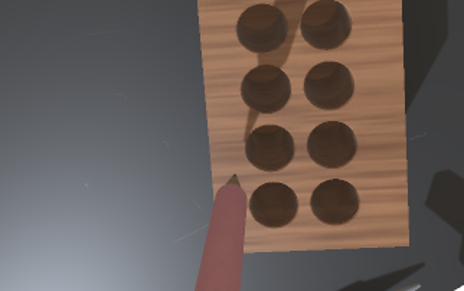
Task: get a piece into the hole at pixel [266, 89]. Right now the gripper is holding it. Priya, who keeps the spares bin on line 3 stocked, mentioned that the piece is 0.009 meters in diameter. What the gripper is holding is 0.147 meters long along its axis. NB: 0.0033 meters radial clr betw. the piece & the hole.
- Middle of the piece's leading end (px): (234, 175)
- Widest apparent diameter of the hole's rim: 50 px
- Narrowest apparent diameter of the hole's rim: 47 px
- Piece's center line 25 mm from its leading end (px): (230, 204)
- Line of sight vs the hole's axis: 20.3°
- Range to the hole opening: 20.8 cm
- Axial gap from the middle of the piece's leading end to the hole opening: 7 mm
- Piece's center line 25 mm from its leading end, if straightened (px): (236, 218)
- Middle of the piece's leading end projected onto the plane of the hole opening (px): (234, 164)
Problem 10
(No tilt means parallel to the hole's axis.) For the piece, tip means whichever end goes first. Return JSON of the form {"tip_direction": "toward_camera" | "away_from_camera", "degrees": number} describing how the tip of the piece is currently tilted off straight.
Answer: {"tip_direction": "away_from_camera", "degrees": 9.3}
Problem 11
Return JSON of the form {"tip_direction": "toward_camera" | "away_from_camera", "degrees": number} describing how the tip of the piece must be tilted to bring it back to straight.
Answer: {"tip_direction": "toward_camera", "degrees": 9.3}
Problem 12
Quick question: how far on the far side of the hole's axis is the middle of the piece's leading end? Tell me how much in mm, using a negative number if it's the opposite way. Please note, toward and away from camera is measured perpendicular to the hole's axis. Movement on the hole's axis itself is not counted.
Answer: 25
